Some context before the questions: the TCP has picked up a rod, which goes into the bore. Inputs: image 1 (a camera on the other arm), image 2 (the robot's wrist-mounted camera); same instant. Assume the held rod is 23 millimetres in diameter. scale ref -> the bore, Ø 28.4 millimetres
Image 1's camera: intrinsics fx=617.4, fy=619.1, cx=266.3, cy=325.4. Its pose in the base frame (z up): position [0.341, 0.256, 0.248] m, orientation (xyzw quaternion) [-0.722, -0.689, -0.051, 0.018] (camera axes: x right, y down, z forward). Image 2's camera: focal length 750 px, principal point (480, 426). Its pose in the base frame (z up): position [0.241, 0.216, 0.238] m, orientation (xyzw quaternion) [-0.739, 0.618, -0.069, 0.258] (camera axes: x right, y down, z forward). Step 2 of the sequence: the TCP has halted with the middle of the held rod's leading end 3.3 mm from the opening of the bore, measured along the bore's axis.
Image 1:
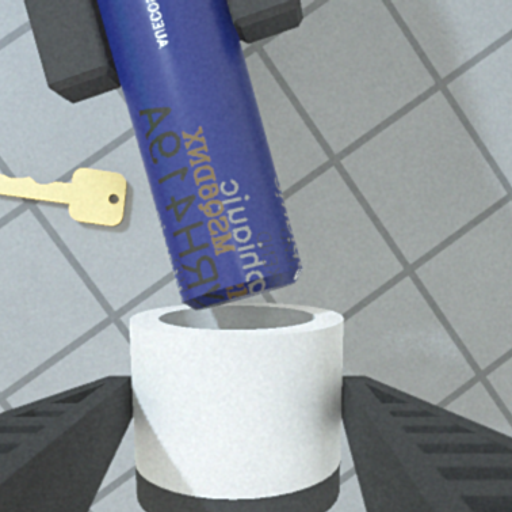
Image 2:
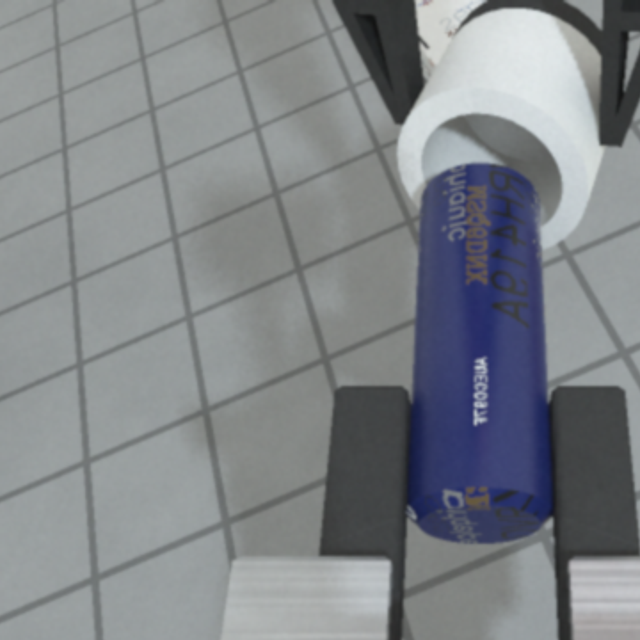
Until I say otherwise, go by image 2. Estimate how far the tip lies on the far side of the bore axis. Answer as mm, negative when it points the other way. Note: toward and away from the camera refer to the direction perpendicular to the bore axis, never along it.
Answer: +3

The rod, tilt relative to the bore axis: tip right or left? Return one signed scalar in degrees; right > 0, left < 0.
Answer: -18

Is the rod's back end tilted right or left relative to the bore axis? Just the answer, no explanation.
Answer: Right

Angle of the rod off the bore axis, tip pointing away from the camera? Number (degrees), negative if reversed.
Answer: -1
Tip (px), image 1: (245, 296)
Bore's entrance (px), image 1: (237, 316)
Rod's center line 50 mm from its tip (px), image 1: (171, 31)
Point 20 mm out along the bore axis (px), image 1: (236, 203)
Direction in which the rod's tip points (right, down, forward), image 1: [0.27, 0.96, 0.02]
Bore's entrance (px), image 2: (490, 179)
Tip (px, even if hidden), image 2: (480, 199)
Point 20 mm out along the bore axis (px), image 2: (460, 250)
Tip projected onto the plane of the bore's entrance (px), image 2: (484, 188)
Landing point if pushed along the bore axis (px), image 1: (245, 314)
